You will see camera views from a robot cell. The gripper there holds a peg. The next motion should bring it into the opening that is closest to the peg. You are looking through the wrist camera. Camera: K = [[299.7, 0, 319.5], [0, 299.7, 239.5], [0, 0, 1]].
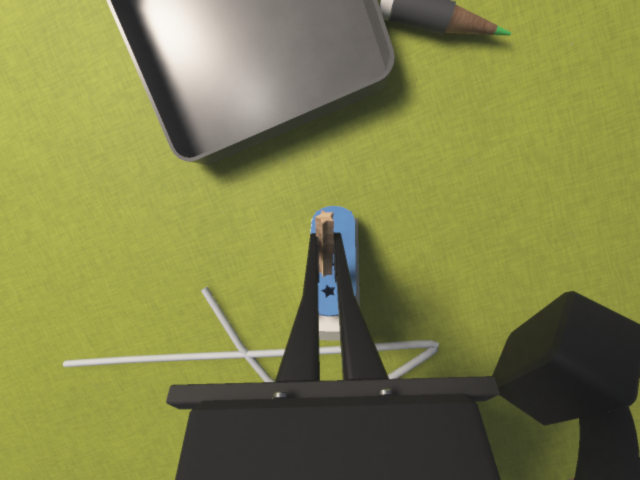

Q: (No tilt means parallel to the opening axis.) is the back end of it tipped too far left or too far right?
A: right
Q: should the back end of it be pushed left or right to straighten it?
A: left
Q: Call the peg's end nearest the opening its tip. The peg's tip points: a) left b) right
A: a
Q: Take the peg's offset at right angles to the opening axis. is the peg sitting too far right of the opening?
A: no
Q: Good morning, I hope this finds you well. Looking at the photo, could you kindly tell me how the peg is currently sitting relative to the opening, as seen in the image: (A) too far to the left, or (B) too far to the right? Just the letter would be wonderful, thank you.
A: A
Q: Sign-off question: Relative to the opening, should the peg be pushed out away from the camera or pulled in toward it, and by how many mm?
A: In toward the camera, 3 mm
